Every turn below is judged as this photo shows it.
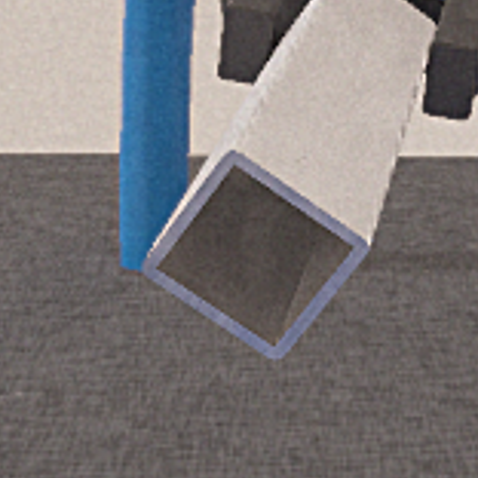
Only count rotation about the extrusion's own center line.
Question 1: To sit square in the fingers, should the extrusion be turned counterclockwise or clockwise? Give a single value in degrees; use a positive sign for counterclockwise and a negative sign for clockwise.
28
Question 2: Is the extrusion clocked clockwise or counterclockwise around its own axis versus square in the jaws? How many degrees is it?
clockwise, 28°
